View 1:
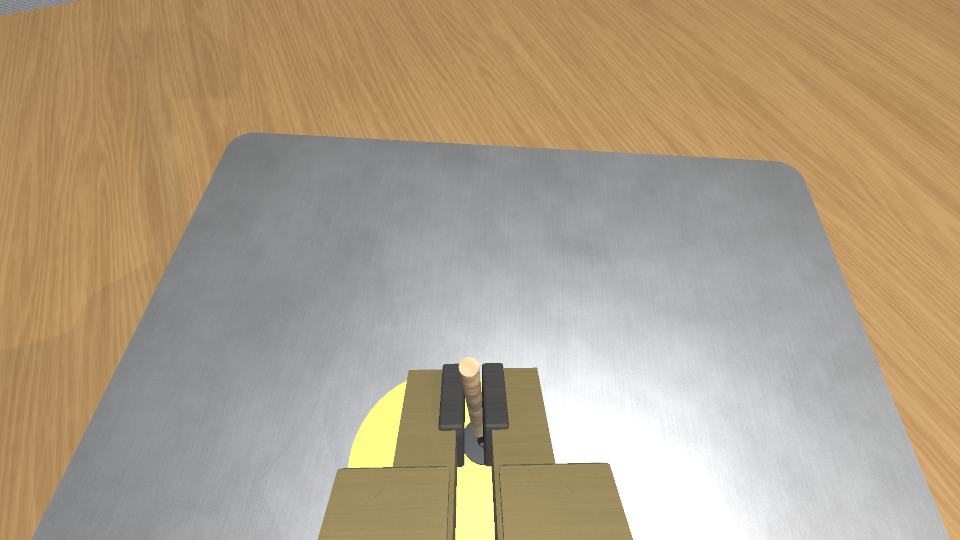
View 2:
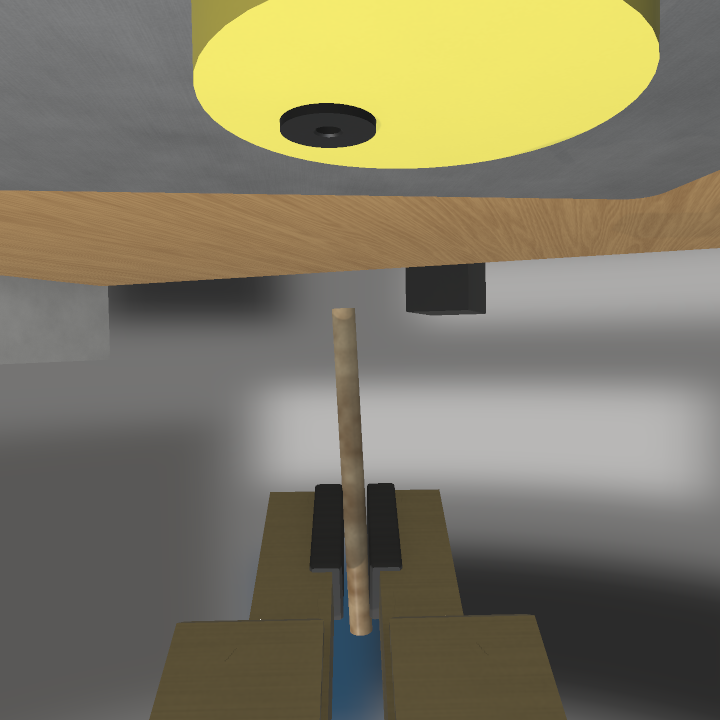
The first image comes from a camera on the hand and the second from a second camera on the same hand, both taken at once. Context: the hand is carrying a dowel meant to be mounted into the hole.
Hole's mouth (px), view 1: (484, 440)
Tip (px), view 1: (479, 430)
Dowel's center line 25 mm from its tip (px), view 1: (476, 413)
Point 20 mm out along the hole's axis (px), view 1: (485, 431)
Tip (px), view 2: (343, 308)
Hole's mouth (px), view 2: (328, 131)
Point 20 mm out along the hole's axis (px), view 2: (329, 228)
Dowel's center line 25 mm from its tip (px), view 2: (350, 428)
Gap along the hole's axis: 37 mm
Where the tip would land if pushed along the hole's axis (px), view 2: (340, 126)
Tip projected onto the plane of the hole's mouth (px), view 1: (478, 447)
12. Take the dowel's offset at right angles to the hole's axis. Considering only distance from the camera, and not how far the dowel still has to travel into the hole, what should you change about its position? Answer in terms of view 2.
Move it farther from the camera
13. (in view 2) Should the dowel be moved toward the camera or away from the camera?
away from the camera
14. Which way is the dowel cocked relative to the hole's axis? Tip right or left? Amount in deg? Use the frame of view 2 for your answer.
2° left
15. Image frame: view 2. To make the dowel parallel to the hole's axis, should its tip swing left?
No
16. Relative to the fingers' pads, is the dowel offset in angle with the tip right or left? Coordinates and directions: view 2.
Left
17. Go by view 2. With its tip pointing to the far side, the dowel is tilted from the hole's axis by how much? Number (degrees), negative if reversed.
-1
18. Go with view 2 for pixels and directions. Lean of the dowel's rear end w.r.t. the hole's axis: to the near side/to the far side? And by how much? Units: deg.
1° to the far side
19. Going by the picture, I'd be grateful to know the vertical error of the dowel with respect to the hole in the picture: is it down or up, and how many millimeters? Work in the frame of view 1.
Down, 3 mm
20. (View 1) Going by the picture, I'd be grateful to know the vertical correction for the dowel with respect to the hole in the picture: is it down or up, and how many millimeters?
Up, 3 mm
